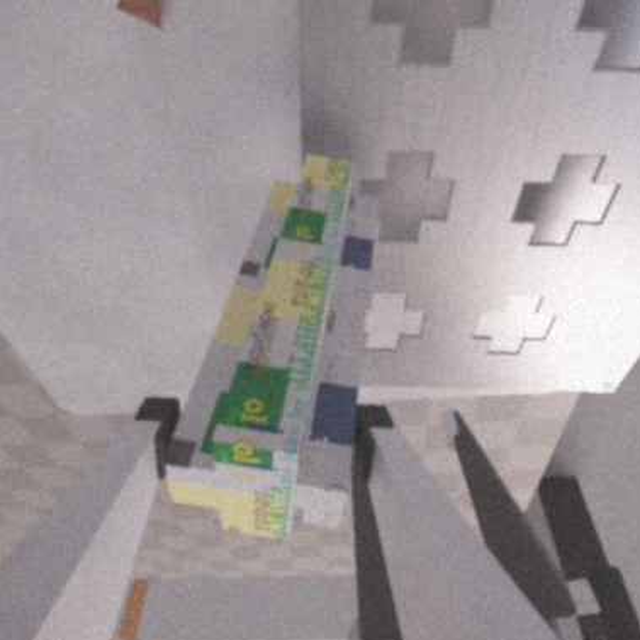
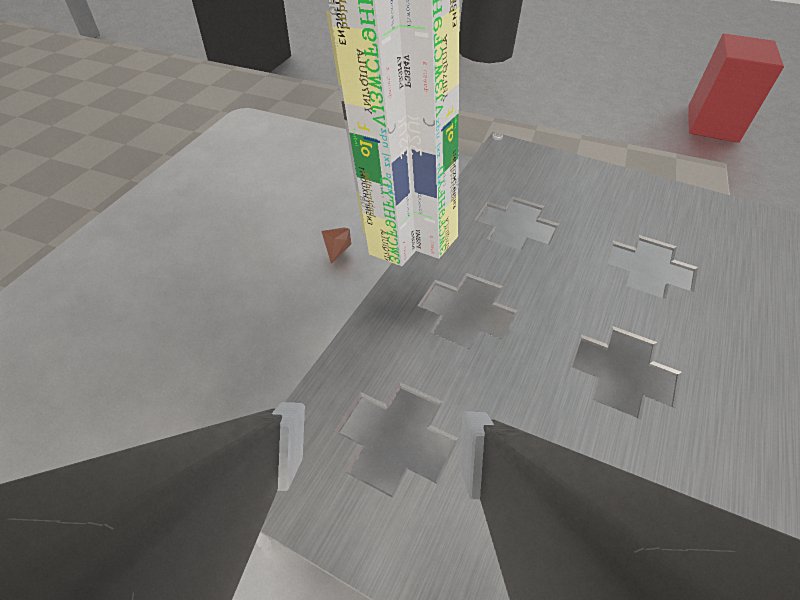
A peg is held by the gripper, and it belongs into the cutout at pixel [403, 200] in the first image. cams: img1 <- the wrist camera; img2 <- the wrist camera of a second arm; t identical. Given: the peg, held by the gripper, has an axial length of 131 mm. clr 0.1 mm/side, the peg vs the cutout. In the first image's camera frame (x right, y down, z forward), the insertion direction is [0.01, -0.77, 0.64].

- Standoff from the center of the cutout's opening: 24.5 mm
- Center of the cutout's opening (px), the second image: [467, 308]
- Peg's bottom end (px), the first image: [324, 209]
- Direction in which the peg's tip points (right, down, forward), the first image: [0.12, -0.76, 0.64]
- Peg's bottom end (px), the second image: [409, 234]
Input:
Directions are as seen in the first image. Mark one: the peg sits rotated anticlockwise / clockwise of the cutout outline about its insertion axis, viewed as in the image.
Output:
clockwise
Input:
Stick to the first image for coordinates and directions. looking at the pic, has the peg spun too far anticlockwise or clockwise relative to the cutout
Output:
clockwise
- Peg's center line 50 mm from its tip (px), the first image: [306, 284]
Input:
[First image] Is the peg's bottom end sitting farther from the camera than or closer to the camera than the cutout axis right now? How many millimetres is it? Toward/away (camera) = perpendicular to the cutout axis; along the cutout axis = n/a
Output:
Closer, 13.6 mm
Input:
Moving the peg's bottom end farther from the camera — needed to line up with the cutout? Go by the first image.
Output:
Yes
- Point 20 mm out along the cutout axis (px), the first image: [408, 224]
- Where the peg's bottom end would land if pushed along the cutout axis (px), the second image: [408, 272]
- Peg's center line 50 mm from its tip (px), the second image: [401, 131]
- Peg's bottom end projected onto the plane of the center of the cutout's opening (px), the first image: [325, 180]
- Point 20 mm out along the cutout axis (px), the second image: [473, 278]
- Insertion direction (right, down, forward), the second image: [-0.02, 0.67, 0.75]
